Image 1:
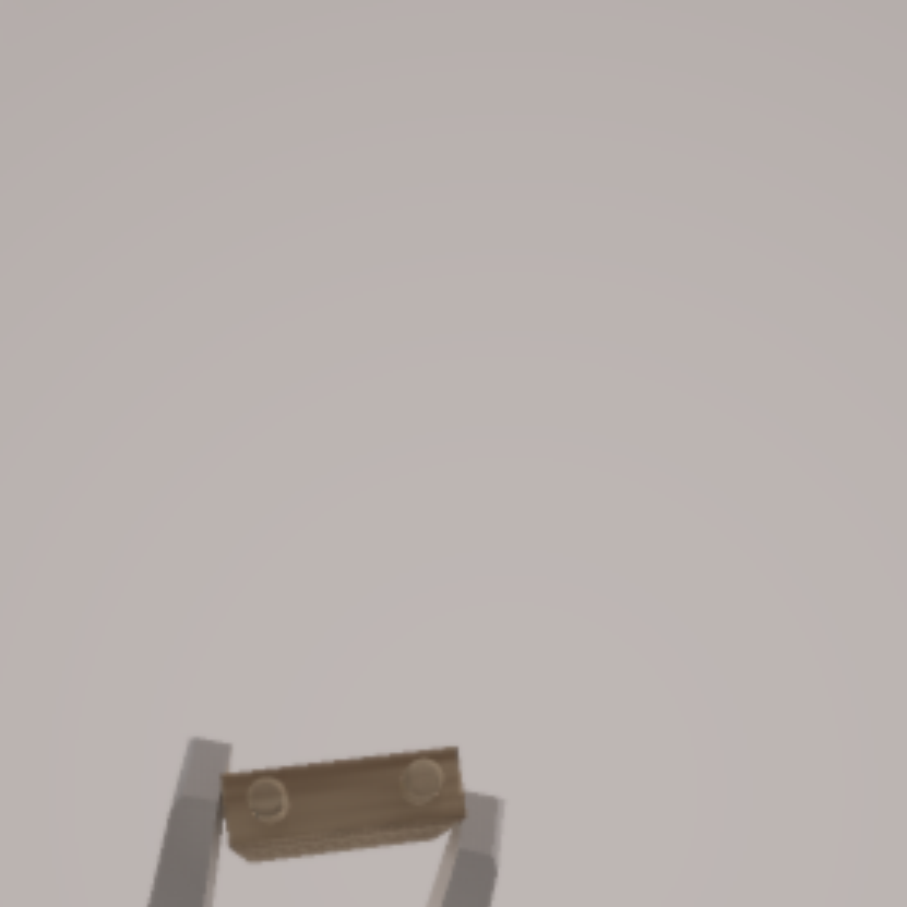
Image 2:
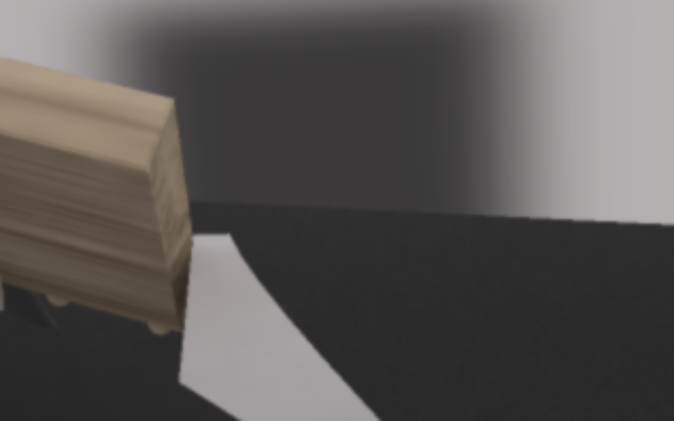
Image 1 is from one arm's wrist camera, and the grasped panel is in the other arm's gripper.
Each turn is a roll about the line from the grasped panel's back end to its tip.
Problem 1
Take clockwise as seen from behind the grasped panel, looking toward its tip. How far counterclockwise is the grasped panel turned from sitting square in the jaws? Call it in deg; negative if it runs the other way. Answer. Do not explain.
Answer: -18
